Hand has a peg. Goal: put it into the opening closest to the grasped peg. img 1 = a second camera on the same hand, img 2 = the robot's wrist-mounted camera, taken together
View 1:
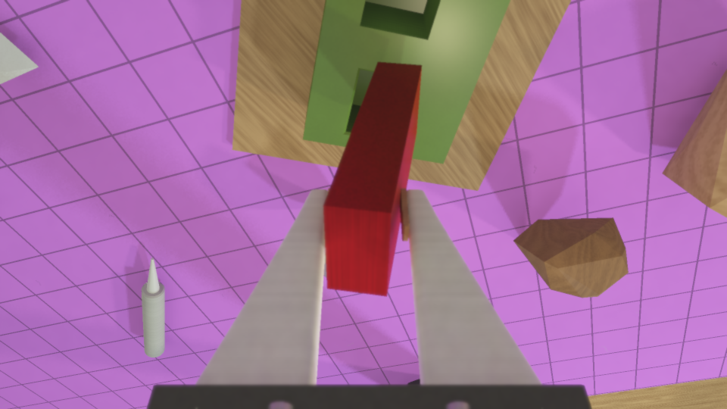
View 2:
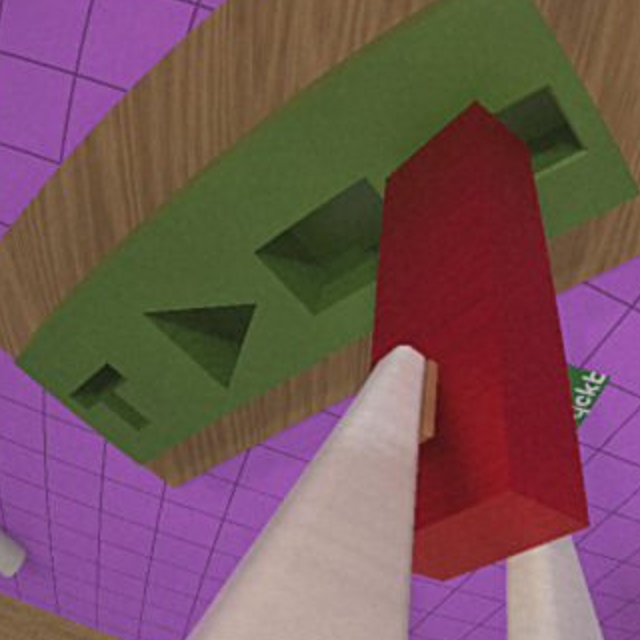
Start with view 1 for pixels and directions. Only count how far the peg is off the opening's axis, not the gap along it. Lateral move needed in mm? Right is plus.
-10 mm
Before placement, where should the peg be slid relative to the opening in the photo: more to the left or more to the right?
It should be slid more to the left.
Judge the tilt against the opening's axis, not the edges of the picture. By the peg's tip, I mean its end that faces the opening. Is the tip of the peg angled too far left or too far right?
Too far right
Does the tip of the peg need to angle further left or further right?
Further left
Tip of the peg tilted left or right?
Right
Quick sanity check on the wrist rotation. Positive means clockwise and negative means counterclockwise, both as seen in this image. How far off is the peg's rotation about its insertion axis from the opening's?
-12°
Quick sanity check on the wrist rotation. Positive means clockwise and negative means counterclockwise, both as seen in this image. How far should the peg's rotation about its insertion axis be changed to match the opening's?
12°
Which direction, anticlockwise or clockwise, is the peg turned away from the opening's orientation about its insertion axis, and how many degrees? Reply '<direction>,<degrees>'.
anticlockwise,12
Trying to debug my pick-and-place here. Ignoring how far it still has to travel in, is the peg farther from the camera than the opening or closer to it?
Closer
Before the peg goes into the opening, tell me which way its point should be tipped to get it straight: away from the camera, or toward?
Toward
